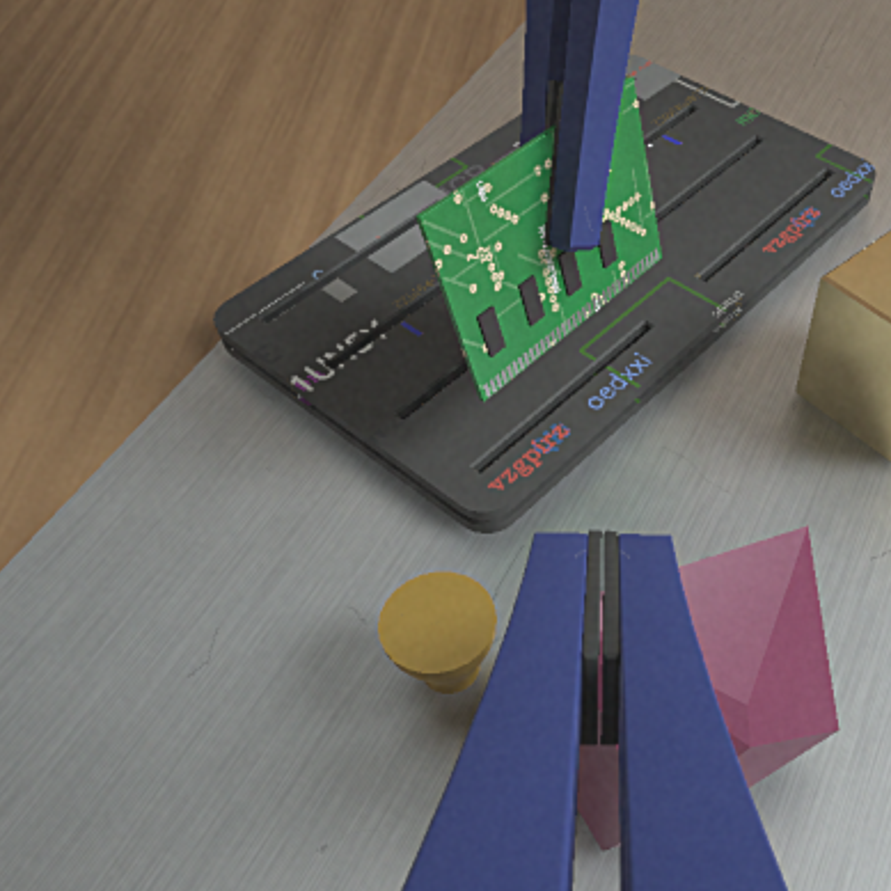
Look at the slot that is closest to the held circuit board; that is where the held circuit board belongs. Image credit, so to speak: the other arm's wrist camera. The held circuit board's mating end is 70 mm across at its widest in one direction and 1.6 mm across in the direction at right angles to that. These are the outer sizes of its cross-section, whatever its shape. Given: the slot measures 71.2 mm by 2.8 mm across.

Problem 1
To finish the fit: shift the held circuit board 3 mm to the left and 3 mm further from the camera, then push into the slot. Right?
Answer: Not yet. That move goes the wrong way. Swing the held circuit board's upper end 9.7° to the right and 9.2° nearer to the camera, pivoting on its leading end. Shift the held circuit board 3 mm to the left and 3 mm nearer to the camera. Then slide it straight in.
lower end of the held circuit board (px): (576, 325)
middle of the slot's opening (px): (567, 392)
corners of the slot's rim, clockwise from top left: (473, 465), (643, 322), (651, 326), (480, 471)
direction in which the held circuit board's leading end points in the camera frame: [0.16, 0.67, 0.72]
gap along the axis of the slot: 21 mm
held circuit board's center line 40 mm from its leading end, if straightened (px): (571, 192)
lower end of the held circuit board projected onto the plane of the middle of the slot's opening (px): (578, 382)
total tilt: 13.4°
